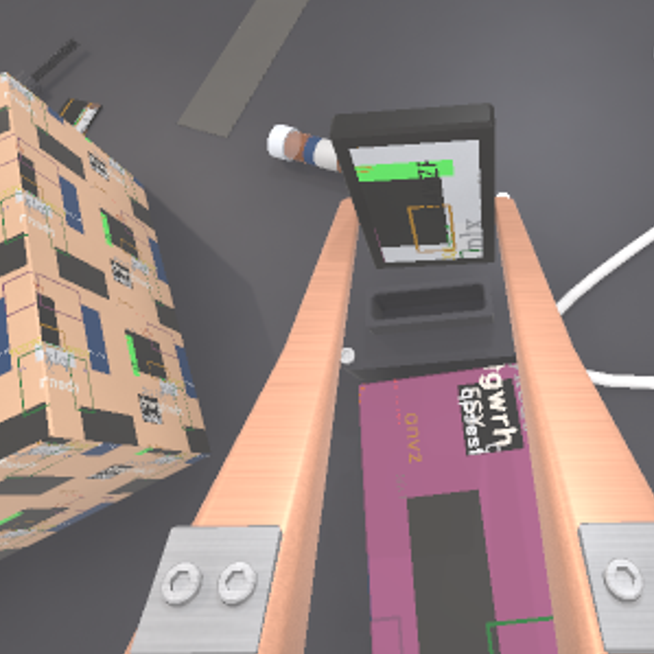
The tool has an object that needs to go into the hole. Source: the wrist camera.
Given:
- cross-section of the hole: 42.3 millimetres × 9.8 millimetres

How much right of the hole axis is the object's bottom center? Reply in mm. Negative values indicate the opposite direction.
8.0
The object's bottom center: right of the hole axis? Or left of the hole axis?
right
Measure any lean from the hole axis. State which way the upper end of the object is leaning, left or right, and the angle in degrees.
Right, 5 degrees
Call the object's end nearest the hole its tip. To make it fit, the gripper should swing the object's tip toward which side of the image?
Right
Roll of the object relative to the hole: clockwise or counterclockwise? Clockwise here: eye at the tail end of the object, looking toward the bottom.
clockwise
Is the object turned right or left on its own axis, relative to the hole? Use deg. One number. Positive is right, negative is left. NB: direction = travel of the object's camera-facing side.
-2
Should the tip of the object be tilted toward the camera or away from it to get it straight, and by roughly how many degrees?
Away from the camera, 9°
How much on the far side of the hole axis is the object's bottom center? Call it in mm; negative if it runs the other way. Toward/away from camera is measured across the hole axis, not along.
5.8
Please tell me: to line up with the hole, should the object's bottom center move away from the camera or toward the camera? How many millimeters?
toward, 5.8 mm
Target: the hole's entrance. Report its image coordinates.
[427, 301]
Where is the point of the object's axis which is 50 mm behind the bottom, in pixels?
[417, 158]
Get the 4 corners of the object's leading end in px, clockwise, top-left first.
[379, 252], [490, 246], [492, 261], [378, 267]
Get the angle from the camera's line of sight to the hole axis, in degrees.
19°
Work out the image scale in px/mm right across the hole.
2.7
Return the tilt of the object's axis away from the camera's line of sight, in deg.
32°
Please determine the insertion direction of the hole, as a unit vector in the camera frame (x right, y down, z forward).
[0.13, 0.42, 0.90]
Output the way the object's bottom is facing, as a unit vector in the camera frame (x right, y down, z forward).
[0.10, 0.57, 0.82]
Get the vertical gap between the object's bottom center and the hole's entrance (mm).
23.7 mm
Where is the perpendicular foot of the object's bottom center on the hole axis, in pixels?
[418, 280]
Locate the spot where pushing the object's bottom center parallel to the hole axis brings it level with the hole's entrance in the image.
[442, 280]
